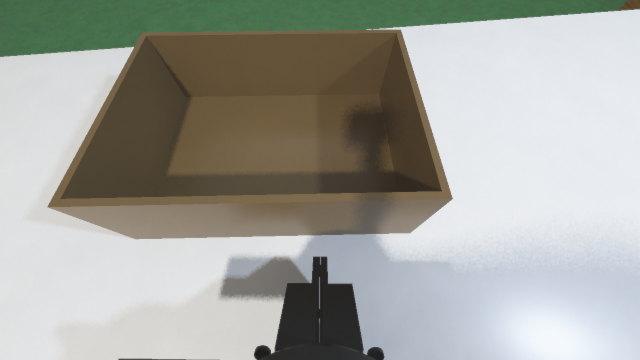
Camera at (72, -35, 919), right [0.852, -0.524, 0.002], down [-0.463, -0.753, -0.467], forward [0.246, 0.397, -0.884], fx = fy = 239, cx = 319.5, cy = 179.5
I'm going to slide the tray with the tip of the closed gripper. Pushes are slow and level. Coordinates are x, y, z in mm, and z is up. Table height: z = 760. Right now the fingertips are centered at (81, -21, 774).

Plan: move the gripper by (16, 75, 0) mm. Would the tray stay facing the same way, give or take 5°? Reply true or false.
true

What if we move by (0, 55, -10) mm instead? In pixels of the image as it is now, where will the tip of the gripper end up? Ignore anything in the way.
(278, 203)

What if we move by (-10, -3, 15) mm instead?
(306, 285)
